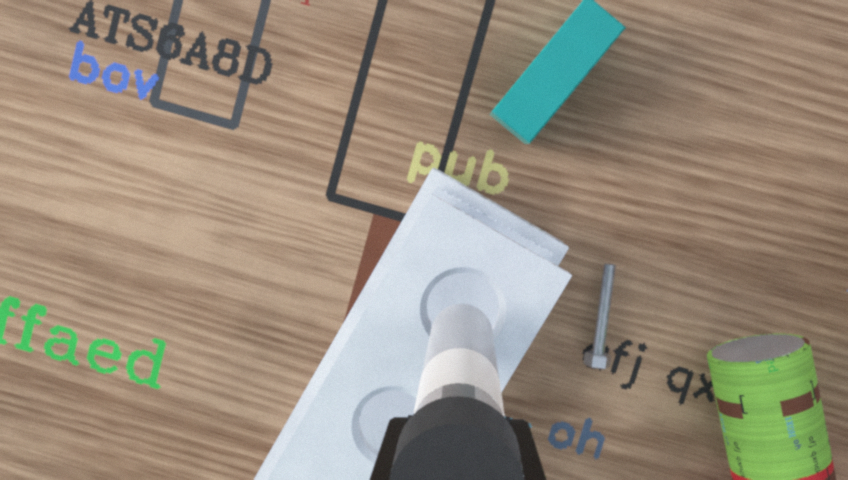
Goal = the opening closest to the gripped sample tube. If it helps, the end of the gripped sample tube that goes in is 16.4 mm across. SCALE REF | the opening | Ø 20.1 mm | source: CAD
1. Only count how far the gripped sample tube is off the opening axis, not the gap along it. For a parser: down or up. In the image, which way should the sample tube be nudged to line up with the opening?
up
